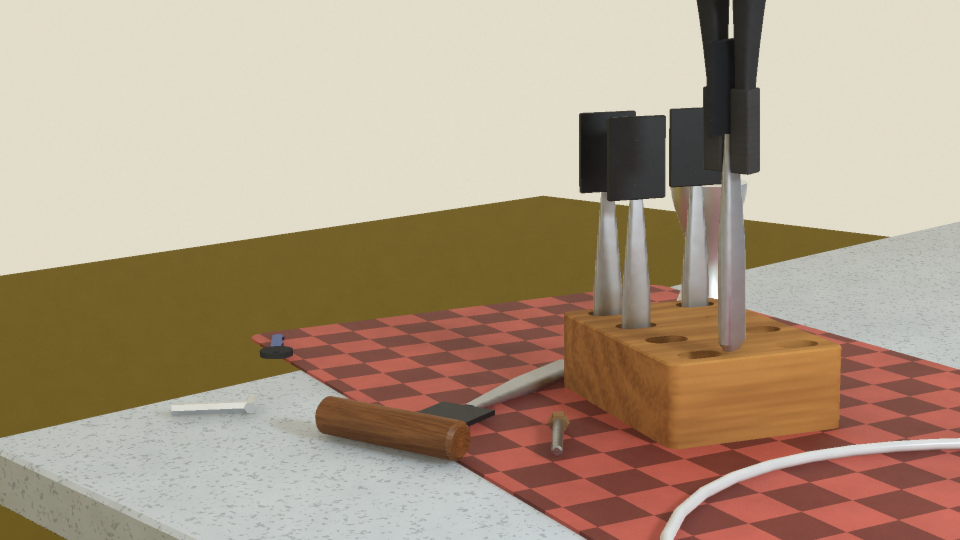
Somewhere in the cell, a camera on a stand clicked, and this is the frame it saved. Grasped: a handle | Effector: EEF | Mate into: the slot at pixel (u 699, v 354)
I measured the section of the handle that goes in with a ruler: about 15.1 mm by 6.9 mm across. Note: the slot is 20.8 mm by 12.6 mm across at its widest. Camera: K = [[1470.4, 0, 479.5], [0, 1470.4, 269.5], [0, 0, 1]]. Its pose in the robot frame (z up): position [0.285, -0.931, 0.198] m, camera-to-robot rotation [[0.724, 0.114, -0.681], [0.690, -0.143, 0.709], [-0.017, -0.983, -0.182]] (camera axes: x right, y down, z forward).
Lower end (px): [731, 349]
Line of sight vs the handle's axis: 72 degrees
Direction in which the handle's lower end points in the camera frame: [0.05, 0.97, 0.25]
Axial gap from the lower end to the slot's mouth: 3.6 mm
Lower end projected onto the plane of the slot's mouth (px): [731, 357]
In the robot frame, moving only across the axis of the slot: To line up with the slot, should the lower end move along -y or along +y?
-y
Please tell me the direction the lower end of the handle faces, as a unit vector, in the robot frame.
[-0.02, 0.07, -1.00]
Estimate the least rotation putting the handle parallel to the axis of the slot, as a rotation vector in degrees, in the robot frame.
[-4, -1, 0]
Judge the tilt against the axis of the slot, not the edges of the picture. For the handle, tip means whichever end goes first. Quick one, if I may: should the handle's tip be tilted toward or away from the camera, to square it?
Toward
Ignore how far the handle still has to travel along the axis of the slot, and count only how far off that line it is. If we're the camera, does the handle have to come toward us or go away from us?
away from us
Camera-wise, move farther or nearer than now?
Farther
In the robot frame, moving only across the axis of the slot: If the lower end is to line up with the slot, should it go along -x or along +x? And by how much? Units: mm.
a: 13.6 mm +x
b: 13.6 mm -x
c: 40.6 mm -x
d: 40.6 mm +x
b
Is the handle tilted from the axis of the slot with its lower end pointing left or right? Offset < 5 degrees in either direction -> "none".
none
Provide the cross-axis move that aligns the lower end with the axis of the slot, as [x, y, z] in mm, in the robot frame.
[-13.6, -5.1, 0.0]
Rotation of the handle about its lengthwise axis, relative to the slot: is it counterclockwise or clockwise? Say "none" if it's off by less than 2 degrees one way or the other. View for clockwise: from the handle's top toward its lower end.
Counterclockwise
